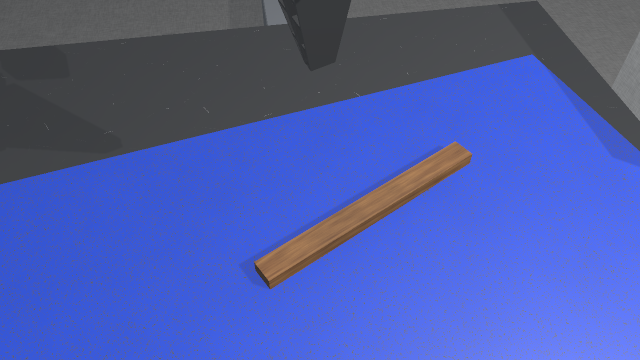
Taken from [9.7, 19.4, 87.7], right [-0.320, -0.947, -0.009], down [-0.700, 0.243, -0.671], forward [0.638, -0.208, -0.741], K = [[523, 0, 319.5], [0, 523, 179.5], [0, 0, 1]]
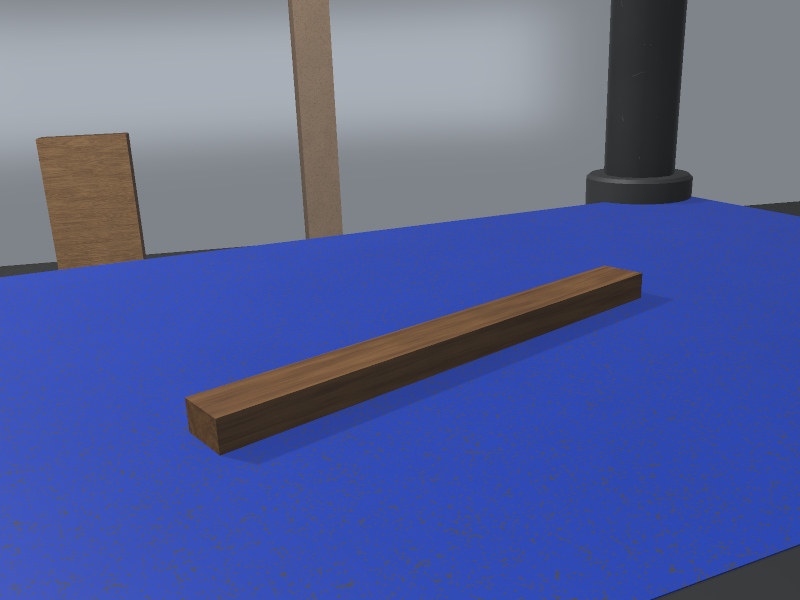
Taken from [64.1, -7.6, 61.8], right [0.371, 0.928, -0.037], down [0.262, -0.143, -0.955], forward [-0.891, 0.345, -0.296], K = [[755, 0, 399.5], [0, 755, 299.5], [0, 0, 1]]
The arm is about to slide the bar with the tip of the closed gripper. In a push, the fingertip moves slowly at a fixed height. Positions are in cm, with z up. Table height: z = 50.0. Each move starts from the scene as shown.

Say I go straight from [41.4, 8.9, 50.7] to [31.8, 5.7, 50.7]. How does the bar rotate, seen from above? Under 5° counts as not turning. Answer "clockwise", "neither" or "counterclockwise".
counterclockwise

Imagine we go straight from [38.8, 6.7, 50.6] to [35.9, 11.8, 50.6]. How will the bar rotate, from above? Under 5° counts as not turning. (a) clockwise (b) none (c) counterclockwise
b

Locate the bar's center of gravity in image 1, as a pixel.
[372, 207]
